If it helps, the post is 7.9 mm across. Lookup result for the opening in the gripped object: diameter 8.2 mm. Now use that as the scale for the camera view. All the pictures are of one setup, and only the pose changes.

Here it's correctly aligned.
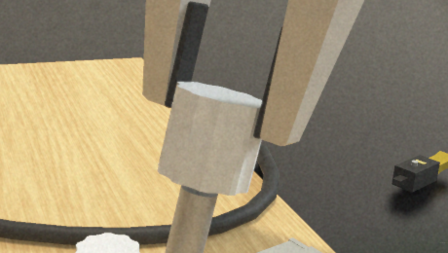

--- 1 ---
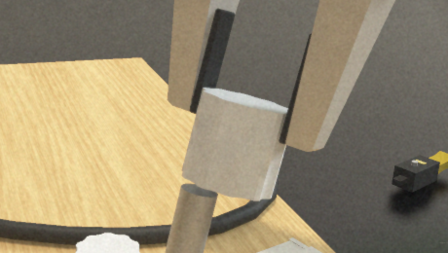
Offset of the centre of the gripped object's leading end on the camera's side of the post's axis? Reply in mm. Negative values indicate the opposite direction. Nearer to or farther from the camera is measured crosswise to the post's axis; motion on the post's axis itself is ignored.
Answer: -1

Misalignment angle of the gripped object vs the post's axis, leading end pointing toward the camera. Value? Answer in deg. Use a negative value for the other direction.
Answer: 2

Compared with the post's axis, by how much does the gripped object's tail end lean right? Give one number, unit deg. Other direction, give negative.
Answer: 1
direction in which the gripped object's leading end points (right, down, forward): [-0.24, 0.95, 0.21]
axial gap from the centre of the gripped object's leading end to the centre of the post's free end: 2 mm

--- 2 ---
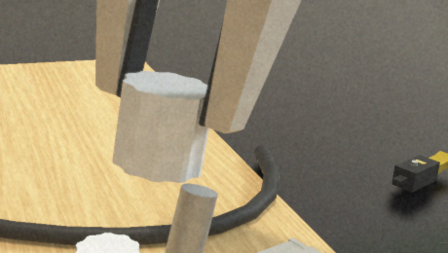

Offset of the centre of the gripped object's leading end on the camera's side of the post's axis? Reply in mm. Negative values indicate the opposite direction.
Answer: -7

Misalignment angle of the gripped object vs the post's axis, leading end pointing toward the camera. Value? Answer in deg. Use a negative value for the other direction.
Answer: -7

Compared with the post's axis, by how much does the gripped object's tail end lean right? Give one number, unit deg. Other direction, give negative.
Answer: -4
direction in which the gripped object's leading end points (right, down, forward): [-0.16, 0.92, 0.35]
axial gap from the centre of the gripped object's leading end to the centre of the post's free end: 1 mm

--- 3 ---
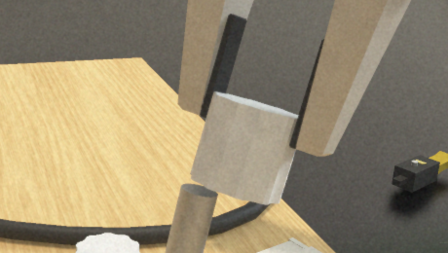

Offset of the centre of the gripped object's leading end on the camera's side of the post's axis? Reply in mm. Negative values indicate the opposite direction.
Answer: -1

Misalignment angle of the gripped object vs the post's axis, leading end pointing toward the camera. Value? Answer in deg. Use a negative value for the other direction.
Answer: 5

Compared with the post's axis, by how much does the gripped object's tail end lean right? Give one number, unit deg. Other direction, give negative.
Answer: 2
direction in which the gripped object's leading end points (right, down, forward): [-0.27, 0.95, 0.16]
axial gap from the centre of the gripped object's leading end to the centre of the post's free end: 2 mm

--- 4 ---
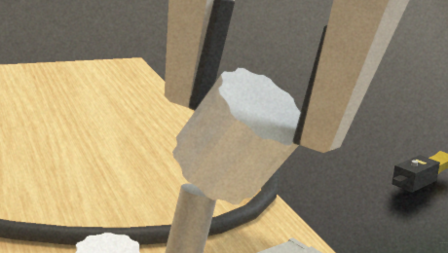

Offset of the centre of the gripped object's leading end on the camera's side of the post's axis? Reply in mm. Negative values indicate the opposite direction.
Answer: 3

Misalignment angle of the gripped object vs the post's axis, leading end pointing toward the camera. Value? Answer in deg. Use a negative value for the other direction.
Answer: -25

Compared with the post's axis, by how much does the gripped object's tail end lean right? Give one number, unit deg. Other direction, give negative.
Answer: 19
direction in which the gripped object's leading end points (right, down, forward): [-0.48, 0.63, 0.60]
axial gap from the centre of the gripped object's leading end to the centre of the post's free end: 7 mm

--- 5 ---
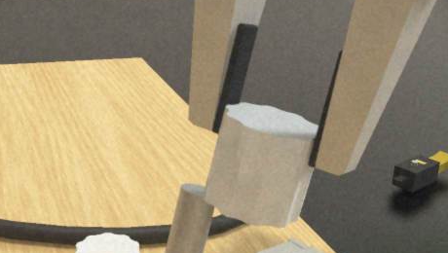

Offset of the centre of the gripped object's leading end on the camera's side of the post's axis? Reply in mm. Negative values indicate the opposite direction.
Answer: 5

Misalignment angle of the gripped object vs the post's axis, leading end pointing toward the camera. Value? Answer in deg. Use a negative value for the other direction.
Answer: -6
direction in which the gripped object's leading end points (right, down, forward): [-0.22, 0.91, 0.34]
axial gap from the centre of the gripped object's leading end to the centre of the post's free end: 1 mm

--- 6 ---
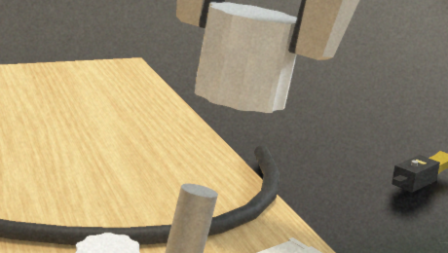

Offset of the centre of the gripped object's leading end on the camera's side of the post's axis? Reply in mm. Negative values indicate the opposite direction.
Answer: -7

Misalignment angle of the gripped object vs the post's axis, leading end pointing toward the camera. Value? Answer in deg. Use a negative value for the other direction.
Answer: -6

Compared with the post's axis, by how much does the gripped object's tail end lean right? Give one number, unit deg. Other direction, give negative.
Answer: -3
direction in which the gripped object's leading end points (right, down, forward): [-0.17, 0.93, 0.33]
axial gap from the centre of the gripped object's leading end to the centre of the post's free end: 20 mm

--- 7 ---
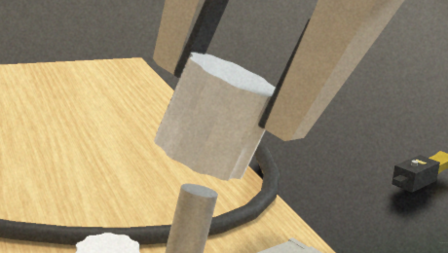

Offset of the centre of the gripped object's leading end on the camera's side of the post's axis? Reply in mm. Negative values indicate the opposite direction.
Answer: 4

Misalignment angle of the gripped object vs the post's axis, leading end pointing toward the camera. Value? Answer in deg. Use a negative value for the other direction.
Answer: -5

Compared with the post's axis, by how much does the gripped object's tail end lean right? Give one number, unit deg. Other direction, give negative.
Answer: 10
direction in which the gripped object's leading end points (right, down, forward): [-0.39, 0.86, 0.32]
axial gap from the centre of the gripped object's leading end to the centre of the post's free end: 8 mm
